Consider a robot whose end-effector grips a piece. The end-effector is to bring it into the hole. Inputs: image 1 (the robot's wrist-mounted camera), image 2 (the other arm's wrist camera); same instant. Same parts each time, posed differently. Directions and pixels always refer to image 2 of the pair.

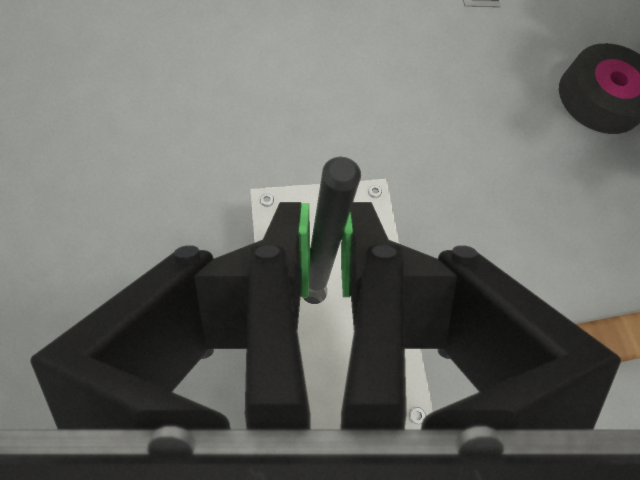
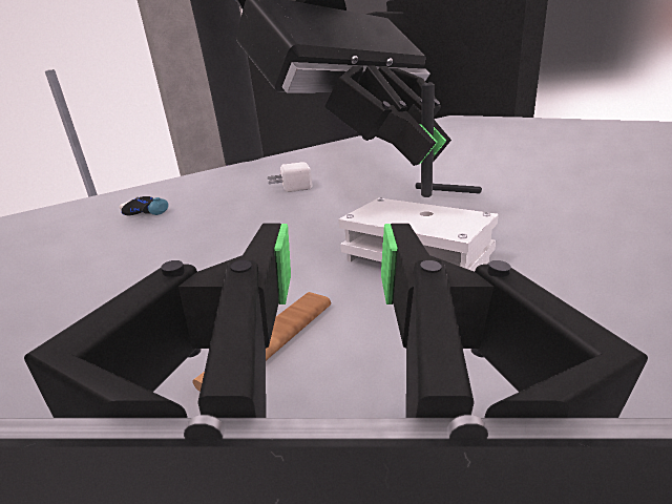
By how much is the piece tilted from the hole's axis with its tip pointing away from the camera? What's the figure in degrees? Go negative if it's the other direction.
0

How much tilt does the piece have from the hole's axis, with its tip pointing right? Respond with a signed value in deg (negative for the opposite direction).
0
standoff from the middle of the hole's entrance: 11.6 mm

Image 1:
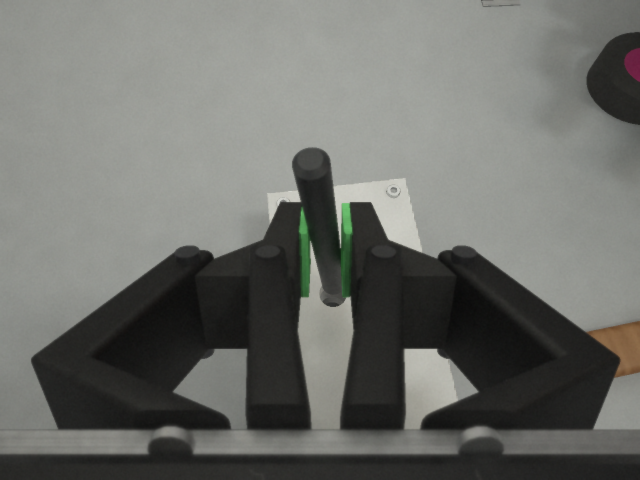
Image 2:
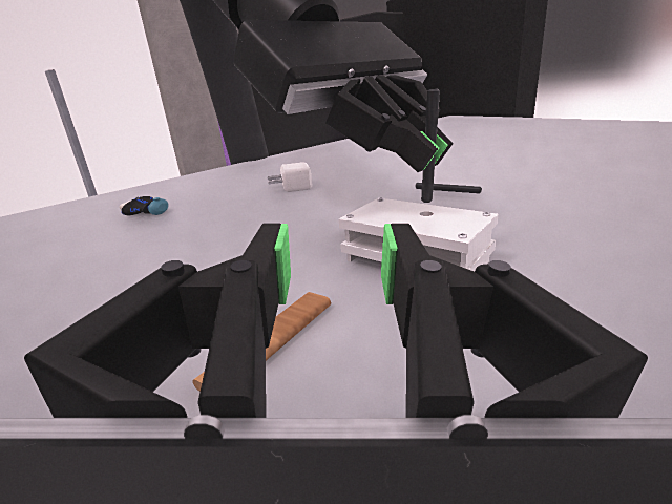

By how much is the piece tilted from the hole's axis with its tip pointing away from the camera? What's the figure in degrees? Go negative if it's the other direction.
-3

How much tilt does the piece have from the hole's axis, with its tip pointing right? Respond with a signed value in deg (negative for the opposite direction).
-3
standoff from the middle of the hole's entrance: 8.2 mm

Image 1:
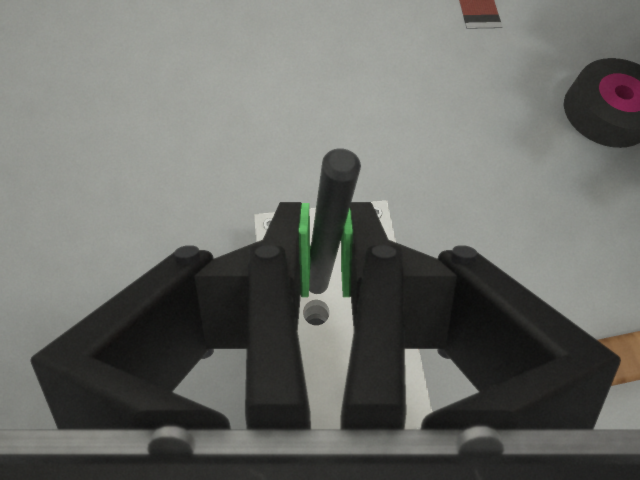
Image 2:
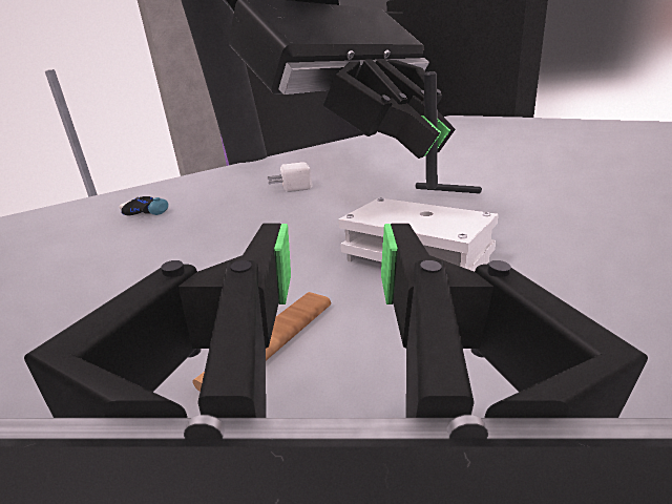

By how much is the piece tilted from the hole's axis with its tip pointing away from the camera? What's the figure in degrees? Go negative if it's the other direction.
3

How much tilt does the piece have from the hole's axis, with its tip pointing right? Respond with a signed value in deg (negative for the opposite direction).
2
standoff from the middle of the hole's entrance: 17.5 mm

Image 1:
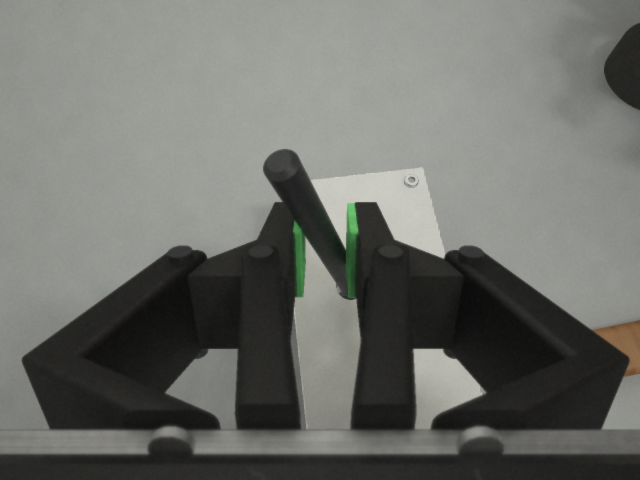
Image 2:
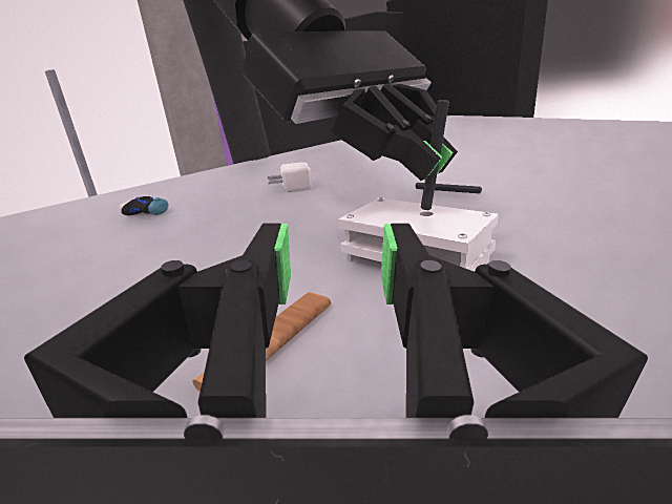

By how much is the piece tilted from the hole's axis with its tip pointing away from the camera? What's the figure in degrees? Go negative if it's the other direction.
-11

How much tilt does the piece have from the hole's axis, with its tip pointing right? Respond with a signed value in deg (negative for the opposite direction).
-8
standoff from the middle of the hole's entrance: 2.8 mm

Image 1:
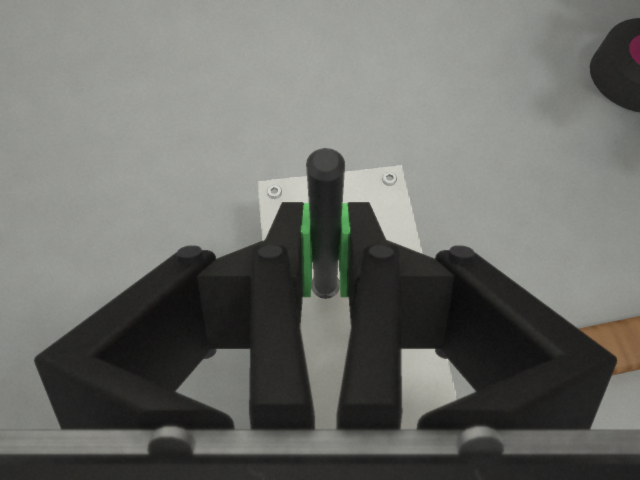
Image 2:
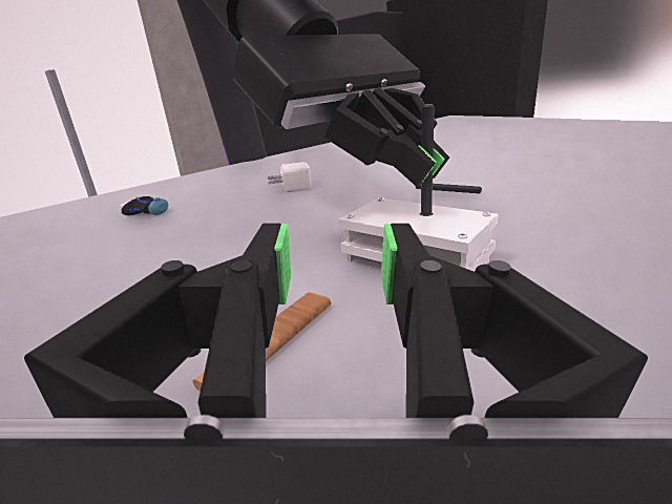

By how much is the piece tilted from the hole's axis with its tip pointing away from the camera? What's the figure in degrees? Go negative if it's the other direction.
0

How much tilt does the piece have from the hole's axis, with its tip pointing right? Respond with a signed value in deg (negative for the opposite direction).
0
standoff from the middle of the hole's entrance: 0.1 mm

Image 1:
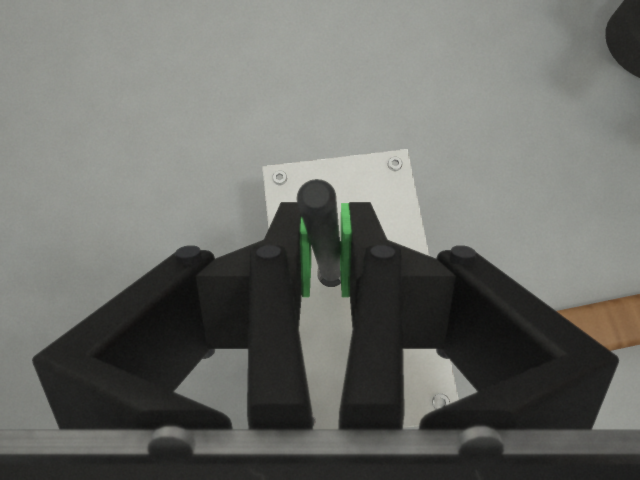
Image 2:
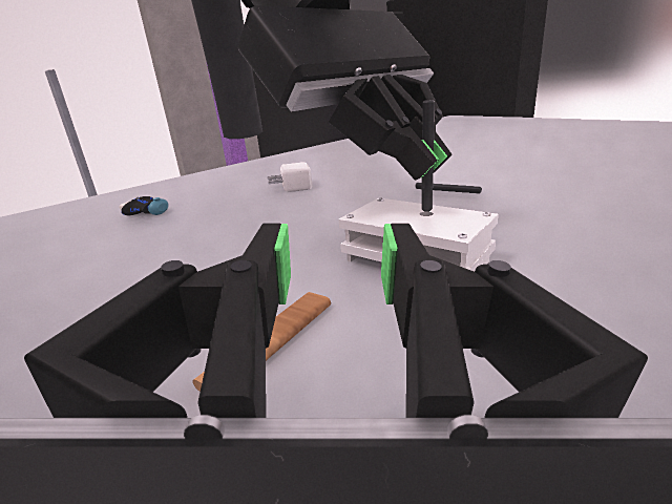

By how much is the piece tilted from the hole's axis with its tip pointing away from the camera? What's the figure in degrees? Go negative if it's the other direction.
-3

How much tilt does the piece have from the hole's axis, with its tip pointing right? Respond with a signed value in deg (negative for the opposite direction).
0
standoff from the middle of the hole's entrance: 2.3 mm
